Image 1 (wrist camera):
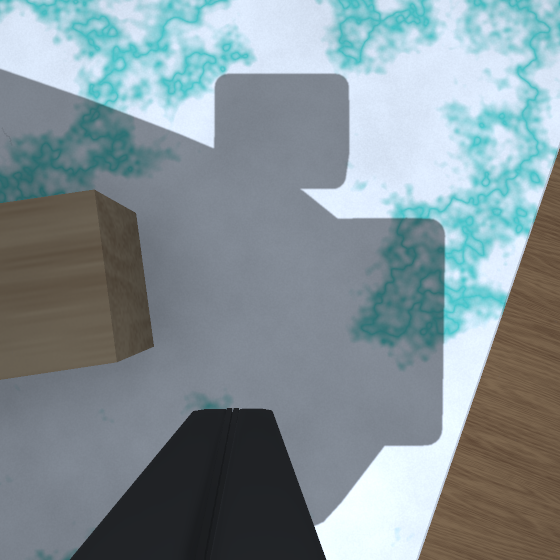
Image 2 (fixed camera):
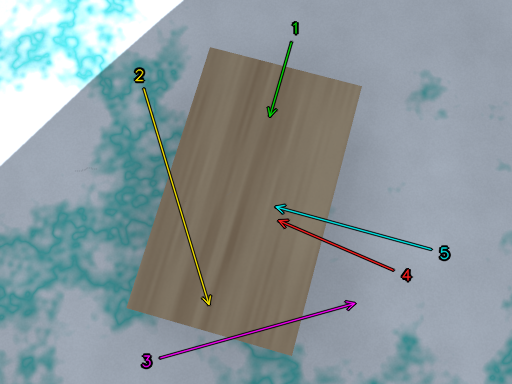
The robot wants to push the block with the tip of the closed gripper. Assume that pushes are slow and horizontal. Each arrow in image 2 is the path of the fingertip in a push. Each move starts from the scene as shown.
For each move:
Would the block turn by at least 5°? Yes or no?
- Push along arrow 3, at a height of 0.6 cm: Yes
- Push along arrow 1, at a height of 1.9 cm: No
